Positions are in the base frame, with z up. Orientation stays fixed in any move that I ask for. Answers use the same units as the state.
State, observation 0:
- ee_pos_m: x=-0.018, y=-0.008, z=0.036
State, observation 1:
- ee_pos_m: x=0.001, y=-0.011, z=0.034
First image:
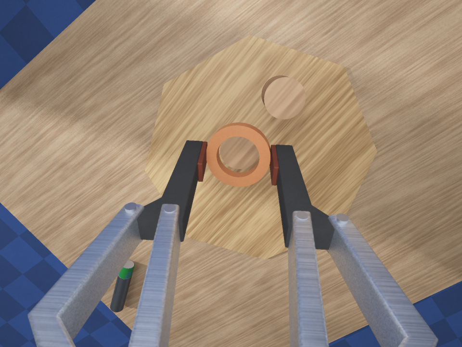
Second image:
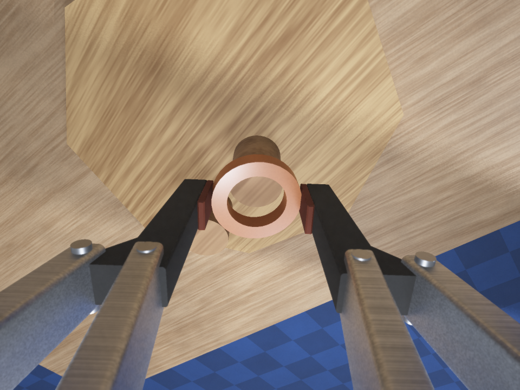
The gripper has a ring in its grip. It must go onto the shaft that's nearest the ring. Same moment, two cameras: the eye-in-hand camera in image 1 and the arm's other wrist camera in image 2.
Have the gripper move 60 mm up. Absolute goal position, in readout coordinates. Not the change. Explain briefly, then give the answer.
Now at x=0.001, y=-0.011, z=0.034
Move by x=0.000, y=0.000, z=0.060
x: 0.001 + 0.000 = 0.001
y: -0.011 + 0.000 = -0.011
z: 0.034 + 0.060 = 0.094
Final answer: x=0.001, y=-0.011, z=0.094
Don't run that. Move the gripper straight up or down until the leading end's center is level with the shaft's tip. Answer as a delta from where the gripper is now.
x=0.000, y=0.000, z=-0.006
